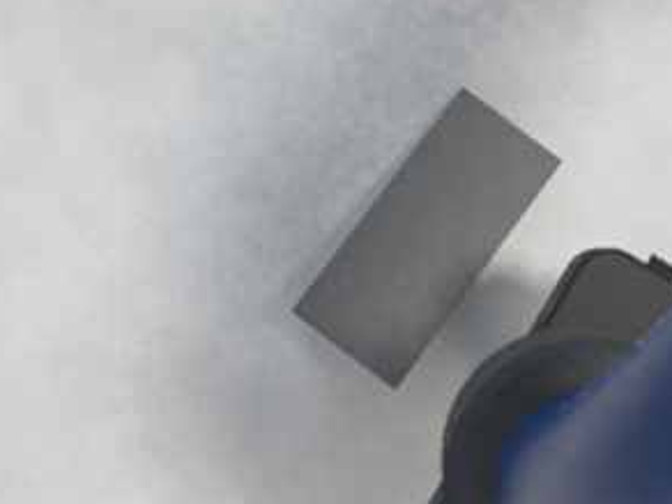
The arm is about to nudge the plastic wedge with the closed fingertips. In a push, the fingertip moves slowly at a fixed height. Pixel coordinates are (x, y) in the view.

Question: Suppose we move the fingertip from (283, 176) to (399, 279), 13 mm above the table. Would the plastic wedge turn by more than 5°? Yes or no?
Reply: Yes
